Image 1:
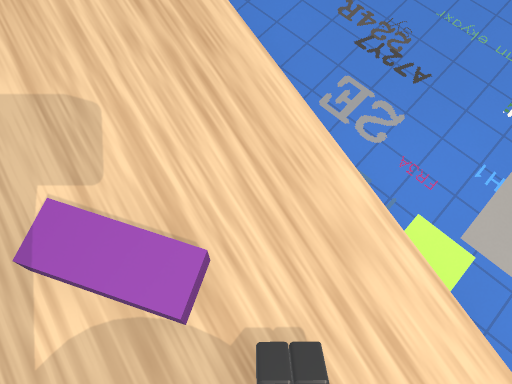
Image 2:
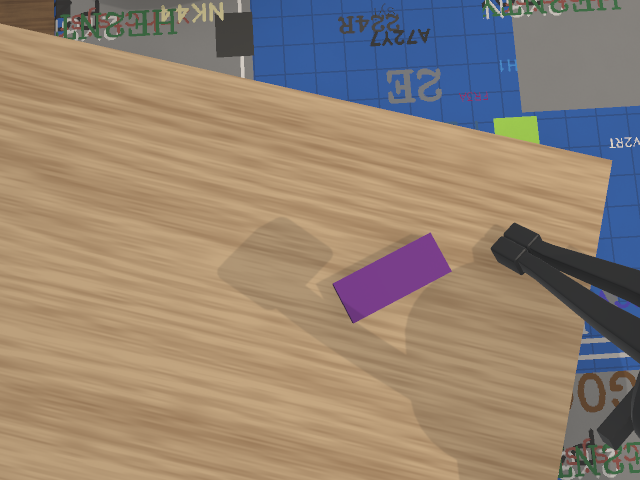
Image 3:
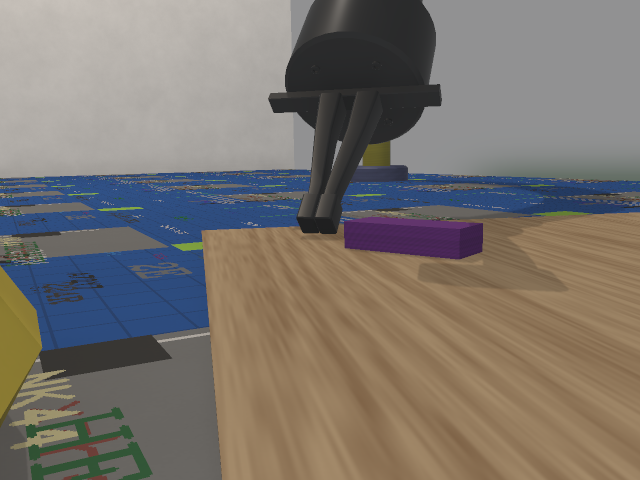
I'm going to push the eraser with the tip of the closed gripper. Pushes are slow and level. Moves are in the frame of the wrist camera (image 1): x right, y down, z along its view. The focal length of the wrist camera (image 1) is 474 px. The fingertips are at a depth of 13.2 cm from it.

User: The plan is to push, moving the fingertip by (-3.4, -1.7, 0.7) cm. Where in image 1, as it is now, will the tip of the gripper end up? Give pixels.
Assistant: (171, 292)

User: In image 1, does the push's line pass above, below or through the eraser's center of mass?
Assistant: Through it

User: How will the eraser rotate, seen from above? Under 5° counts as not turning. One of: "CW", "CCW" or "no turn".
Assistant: no turn
